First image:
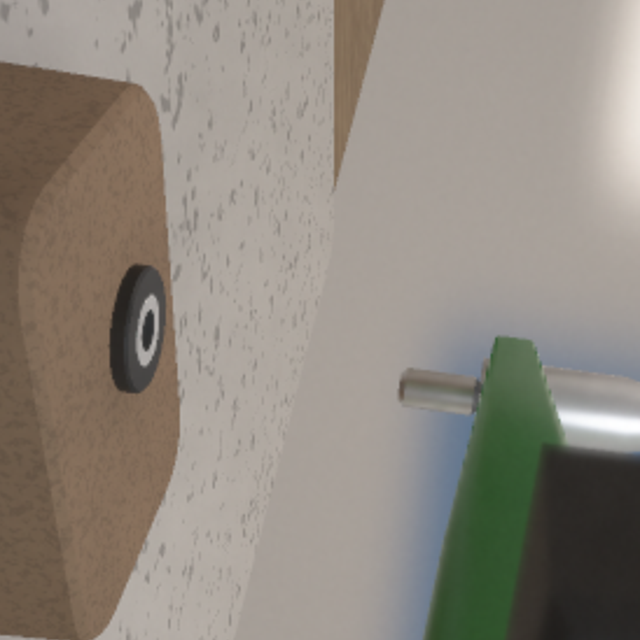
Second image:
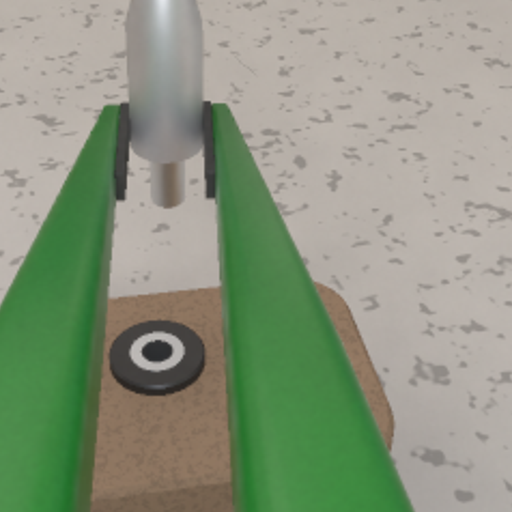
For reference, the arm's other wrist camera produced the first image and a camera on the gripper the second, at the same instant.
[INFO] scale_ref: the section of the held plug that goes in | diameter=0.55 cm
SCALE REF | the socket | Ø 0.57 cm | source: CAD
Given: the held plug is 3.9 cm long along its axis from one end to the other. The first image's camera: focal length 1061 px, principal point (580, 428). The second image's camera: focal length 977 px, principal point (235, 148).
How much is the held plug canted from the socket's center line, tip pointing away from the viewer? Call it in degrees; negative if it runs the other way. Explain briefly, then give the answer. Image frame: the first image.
If it were straight, the held plug would be seen about 87° from end-on
It's seen about 87° from end-on
Its back end leans 87 - 87 = 0°
Answer: 0

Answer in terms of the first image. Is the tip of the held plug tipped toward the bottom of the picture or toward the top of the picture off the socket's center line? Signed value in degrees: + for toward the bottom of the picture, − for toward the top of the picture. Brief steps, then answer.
Tip at (399, 386)
30 mm back along its center line: (612, 414)
If it were straight, that would be at (612, 414)
The difference has a component of 0.0 px toward the top of the picture
At about 7.02 px/mm, that's 0.0 / 7.02 = 0.0 mm
Its back end leans asin(0.0 / 30) = 0° that way
Answer: 0

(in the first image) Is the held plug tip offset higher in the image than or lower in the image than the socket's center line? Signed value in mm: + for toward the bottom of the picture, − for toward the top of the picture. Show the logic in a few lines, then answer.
Tip at (399, 386), socket at (148, 330)
Gap along the axis ≈ 34.0 mm
Pushed straight in, it lands at (145, 353)
Its miss has a component of 22.7 px toward the bottom of the picture
Scale that way ≈ 7.42 px/mm
Offset = 22.7 / 7.42 = 3.1 mm
Answer: 3.1

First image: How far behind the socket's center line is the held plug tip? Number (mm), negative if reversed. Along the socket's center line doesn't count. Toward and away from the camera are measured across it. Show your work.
The first image: tip at (399, 386), socket at (148, 330)
The second image: tip at (168, 201), socket at (157, 351)
Let g be the gap along the axis, d the offset away from the first image's camera, and s the offset downward in the first image
s ≈ 3.1 mm
In the first image it looks 32.8 mm out along the axis: 0.96 g + 0.26 d = 32.8
In the second image it looks 2.7 mm across the axis (right is positive): 0.53 d + 0.85 s = 2.7
Solving: g = 34.1 mm, d = 0.1 mm
Answer: 0.1
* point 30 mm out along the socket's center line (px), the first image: (373, 360)
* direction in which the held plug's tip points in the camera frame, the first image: [-0.98, -0.13, -0.13]
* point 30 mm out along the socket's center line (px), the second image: (152, 216)
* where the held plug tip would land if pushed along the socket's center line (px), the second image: (172, 356)
